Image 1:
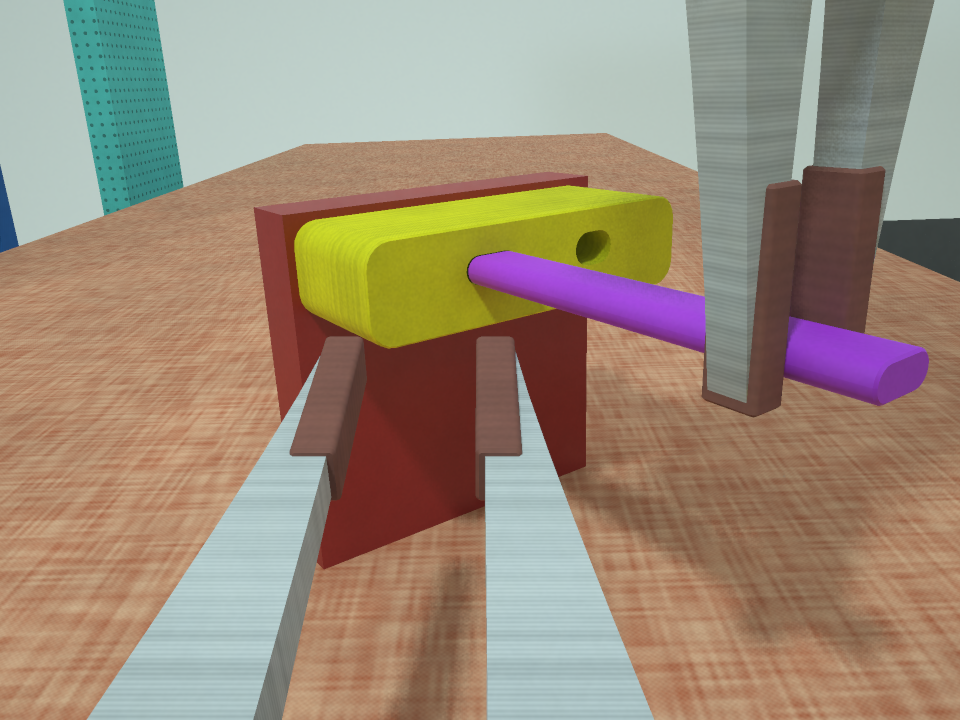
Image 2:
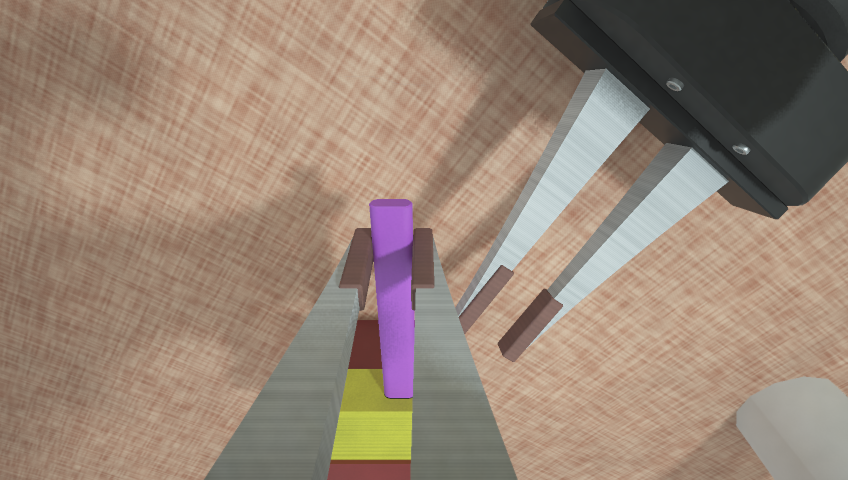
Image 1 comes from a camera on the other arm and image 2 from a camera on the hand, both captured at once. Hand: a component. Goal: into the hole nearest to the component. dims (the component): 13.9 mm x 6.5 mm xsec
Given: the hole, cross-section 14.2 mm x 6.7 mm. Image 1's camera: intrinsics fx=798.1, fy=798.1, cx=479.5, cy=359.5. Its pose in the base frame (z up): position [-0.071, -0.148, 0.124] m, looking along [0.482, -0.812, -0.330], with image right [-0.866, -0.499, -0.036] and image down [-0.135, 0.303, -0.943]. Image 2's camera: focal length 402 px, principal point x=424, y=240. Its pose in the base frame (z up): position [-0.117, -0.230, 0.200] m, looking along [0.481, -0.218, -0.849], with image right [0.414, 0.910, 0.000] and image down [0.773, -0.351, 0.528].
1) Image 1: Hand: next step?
It's lined up and straight, so slide it straight in.
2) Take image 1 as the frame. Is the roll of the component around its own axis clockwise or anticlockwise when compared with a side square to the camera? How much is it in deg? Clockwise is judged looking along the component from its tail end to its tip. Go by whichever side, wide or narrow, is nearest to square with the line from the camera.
21° anticlockwise
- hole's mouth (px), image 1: x=492, y=267
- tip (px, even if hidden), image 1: x=492, y=267
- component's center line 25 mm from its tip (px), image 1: x=566, y=287
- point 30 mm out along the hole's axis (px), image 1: x=582, y=291
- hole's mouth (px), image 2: x=399, y=392
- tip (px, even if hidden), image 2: x=399, y=392
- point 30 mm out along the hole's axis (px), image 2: x=397, y=344
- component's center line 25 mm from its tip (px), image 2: x=398, y=352
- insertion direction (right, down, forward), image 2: [0.00, 0.85, 0.53]
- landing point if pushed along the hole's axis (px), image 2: x=399, y=392
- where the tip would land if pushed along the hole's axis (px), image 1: x=492, y=267
